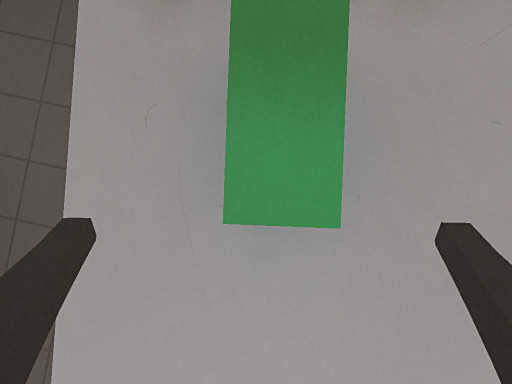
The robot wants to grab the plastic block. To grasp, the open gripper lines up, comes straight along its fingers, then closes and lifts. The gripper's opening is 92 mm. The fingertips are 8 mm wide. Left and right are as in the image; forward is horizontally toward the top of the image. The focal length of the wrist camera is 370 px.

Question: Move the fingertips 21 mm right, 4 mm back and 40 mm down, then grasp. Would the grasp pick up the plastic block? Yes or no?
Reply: No
